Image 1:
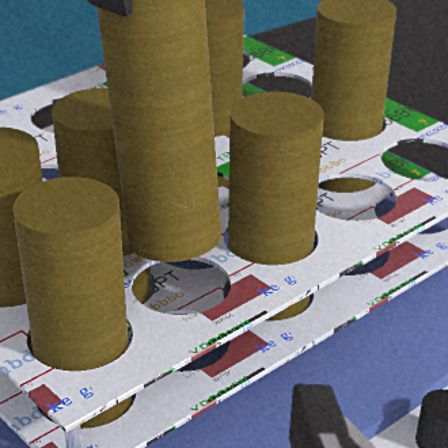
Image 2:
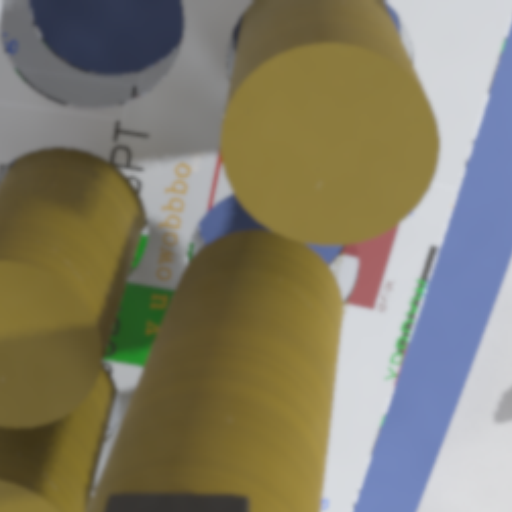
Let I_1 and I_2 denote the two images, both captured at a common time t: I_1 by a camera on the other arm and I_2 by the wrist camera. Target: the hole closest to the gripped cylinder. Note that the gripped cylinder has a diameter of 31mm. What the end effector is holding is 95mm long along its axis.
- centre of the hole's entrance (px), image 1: x=181, y=283
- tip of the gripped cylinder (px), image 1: x=174, y=236
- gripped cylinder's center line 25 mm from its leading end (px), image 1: x=167, y=169
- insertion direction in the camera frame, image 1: [0.02, 0.78, 0.63]
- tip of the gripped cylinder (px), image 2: x=259, y=306
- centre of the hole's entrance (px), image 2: x=272, y=264
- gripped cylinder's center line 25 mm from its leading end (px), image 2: x=242, y=373
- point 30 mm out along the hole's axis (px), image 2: x=270, y=335
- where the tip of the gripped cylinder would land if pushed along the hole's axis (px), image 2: x=261, y=264
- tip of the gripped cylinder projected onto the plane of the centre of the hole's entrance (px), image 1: x=175, y=281

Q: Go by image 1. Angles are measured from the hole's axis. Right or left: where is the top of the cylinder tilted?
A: left

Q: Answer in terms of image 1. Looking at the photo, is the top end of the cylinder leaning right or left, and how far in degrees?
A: Left, 4°

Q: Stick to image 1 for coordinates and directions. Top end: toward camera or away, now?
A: away

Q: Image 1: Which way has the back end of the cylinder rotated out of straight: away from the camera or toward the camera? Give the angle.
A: Away from the camera, 3°

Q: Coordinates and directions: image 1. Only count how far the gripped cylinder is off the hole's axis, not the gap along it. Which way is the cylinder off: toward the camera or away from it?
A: Away from the camera, 1.3 mm.
